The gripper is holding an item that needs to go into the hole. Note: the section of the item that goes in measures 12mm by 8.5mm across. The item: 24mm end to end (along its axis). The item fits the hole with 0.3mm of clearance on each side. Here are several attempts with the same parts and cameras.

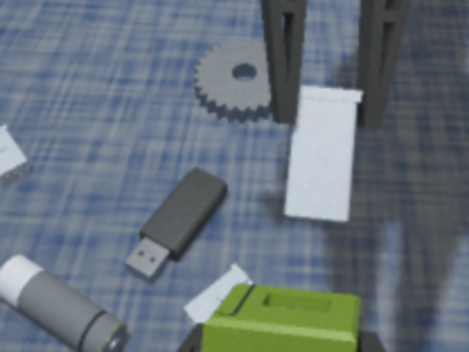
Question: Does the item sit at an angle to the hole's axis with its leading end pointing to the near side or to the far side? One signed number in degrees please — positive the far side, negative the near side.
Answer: -3
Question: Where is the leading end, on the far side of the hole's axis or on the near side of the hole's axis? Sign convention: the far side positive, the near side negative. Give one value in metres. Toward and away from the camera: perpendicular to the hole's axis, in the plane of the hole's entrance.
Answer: -0.0021
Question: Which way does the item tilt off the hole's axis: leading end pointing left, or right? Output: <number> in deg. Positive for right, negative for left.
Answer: -1
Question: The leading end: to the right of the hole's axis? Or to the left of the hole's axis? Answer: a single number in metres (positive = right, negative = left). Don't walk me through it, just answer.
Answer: 0.0025
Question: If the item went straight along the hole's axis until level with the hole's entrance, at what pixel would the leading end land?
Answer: (310, 306)

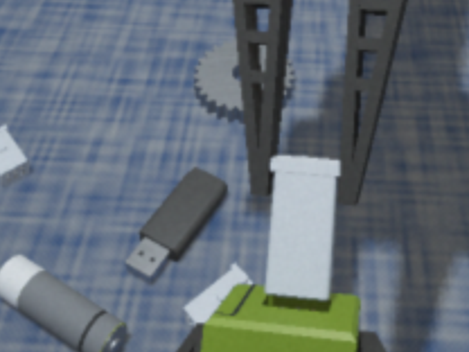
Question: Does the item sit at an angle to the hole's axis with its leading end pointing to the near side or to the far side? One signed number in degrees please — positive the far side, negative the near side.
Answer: 0
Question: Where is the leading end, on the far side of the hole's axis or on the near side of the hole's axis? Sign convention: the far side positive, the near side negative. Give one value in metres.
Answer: 0.0001
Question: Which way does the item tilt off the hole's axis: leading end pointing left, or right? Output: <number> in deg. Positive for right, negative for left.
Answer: 0
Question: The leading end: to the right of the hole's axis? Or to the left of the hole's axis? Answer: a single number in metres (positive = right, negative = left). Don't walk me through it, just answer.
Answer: 0.0000
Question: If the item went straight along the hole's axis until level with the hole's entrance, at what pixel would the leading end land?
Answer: (297, 302)

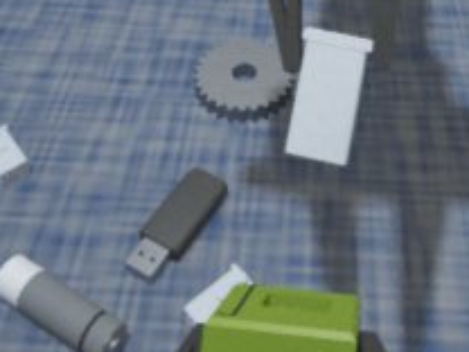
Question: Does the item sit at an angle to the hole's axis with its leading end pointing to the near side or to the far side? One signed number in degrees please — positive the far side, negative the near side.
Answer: 6
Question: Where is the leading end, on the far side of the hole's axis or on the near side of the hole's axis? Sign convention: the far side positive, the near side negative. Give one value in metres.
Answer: -0.0025
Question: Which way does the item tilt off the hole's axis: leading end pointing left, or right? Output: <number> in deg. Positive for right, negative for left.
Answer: -7
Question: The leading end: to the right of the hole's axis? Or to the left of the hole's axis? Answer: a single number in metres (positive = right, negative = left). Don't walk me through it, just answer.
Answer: 0.0017
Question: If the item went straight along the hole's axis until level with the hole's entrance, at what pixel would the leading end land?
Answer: (306, 307)

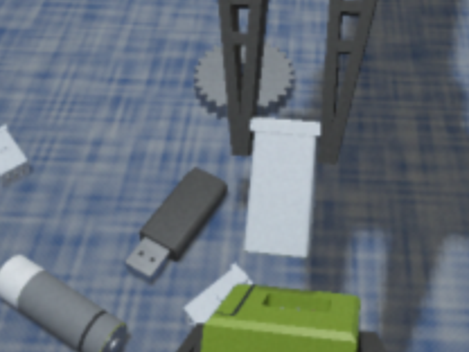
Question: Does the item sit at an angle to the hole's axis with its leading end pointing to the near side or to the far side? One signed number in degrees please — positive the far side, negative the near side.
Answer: 0
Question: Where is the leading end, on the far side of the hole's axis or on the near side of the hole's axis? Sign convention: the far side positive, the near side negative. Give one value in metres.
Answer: -0.0010
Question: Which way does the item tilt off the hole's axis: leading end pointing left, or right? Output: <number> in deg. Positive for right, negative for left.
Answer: 0
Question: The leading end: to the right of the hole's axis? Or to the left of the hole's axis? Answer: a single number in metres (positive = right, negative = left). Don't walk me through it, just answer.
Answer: -0.0045
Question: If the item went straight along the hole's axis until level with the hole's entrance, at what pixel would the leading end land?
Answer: (273, 302)

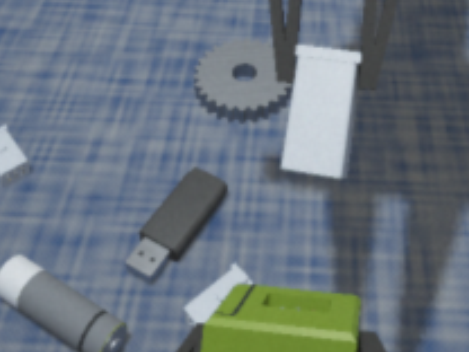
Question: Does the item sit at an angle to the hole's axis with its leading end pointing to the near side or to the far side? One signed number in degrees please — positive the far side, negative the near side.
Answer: -3
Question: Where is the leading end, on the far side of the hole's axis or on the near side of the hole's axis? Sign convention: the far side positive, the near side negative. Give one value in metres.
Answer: -0.0012
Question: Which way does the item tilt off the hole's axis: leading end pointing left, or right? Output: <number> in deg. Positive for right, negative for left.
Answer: -4
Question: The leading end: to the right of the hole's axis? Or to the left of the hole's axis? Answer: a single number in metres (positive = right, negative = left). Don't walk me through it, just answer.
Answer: 0.0014
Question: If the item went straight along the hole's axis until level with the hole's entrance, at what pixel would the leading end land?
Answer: (304, 304)

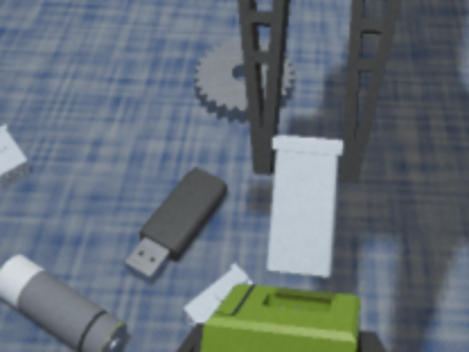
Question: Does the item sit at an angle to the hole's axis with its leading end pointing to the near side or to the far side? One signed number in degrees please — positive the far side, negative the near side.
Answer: 0
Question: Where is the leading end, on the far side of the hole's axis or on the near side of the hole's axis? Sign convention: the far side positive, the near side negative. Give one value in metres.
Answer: 0.0000
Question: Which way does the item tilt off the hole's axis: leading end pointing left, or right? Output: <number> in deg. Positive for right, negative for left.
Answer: 0
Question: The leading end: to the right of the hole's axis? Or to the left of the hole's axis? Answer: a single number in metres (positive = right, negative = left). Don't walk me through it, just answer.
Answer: 0.0000
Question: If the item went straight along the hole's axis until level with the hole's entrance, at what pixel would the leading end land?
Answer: (297, 302)

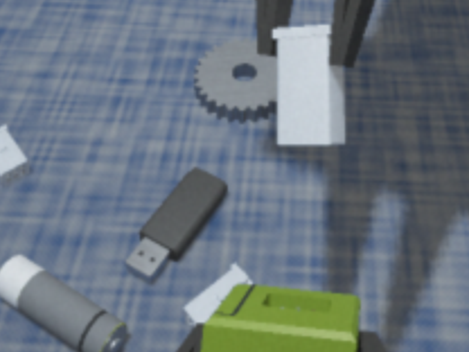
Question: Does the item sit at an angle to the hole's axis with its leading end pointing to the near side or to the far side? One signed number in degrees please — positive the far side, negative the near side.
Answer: -3
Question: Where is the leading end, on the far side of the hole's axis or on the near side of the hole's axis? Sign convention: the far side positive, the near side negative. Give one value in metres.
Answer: 0.0058
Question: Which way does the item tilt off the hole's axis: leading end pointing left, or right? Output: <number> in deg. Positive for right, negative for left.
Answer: 5
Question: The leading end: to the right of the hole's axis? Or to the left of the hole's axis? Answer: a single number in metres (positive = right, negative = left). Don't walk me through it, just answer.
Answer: 0.0004
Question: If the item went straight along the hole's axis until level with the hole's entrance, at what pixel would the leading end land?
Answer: (300, 294)

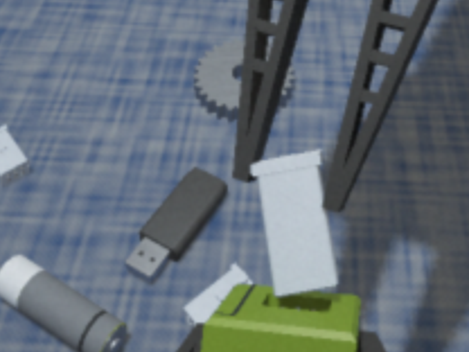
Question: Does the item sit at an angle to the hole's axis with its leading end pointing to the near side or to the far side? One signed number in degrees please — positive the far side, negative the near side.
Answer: -1
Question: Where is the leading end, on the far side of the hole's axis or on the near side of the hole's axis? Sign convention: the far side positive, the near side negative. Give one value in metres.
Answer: 0.0011
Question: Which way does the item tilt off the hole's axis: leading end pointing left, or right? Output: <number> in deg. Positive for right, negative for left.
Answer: 14
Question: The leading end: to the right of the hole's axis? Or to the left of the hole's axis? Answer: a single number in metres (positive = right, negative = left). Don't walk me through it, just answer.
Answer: 0.0016
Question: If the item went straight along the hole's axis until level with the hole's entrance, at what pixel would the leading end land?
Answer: (306, 301)
